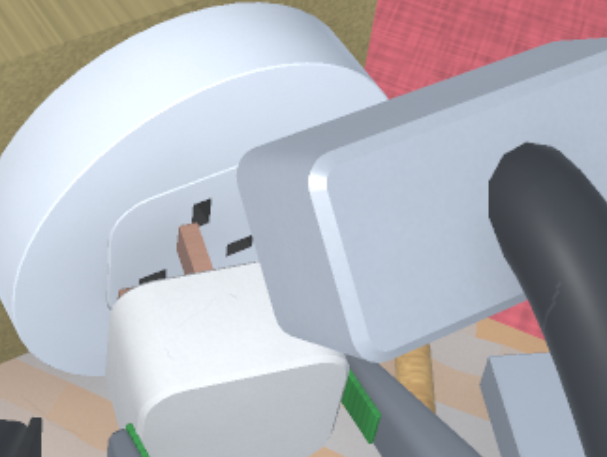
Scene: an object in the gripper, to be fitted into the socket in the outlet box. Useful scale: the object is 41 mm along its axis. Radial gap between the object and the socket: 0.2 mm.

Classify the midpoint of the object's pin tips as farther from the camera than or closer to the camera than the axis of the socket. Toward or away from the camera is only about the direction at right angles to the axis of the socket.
closer
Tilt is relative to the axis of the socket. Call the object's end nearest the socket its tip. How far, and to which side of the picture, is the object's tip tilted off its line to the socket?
11.3° to the right
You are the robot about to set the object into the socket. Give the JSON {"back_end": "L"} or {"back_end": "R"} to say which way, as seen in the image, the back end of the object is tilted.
{"back_end": "L"}
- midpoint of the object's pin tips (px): (183, 255)
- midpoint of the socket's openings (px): (199, 235)
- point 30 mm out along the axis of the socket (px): (268, 343)
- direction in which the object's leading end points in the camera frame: [-0.26, -0.64, 0.72]
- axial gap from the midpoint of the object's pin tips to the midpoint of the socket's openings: 3.2 mm
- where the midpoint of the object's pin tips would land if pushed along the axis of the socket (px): (176, 244)
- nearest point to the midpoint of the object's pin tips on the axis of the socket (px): (206, 246)
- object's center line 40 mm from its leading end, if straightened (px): (277, 407)
